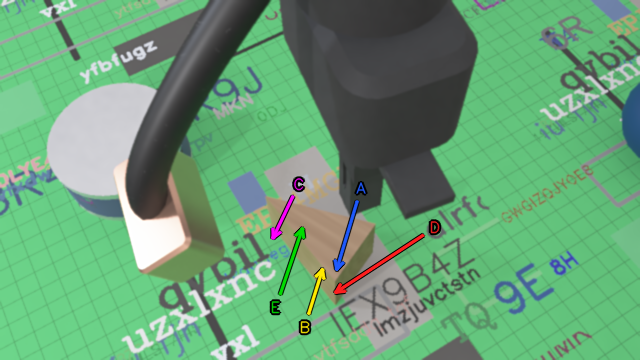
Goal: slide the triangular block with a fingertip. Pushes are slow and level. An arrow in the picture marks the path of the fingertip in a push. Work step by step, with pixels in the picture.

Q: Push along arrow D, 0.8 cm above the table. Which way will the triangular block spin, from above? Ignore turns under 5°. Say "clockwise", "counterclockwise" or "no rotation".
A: Center of mass: (325, 247)
Path: (422, 235) to (335, 292)
Looking along the push, its line passes 2.3 cm left of the center of mass.
Pushing on the left turns it clockwise.
Answer: clockwise
